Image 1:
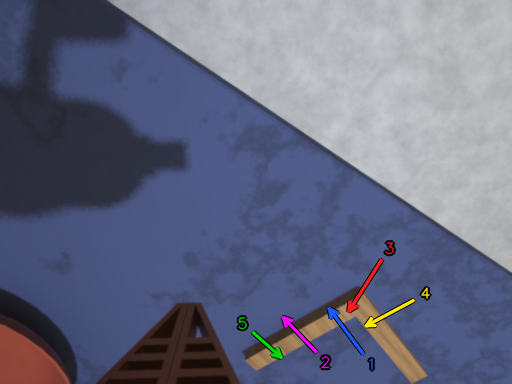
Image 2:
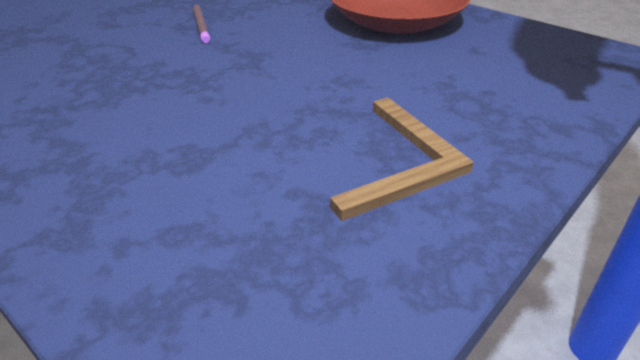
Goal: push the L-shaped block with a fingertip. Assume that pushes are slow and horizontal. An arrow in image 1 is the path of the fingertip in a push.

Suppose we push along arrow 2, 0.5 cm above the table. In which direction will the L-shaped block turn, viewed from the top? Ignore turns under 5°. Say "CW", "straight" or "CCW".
CW
